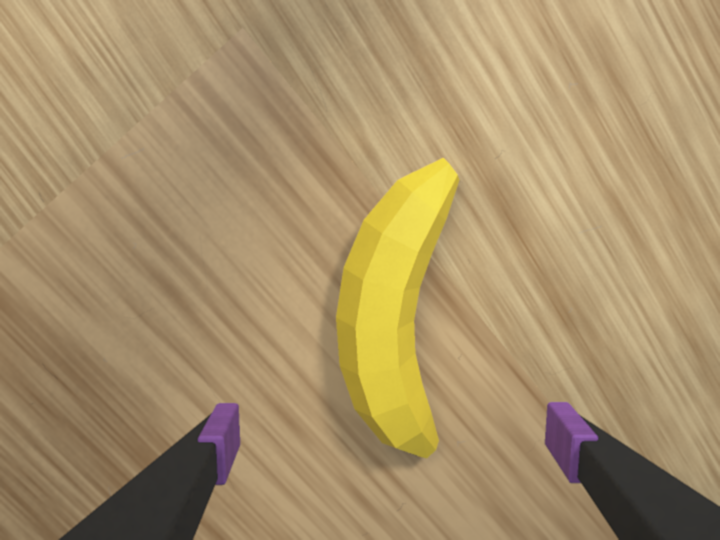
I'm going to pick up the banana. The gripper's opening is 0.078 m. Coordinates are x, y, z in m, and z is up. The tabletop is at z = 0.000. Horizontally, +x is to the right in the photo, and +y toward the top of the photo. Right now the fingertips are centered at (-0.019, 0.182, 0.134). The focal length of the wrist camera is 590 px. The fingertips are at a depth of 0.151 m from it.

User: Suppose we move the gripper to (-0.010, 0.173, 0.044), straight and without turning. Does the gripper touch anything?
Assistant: No
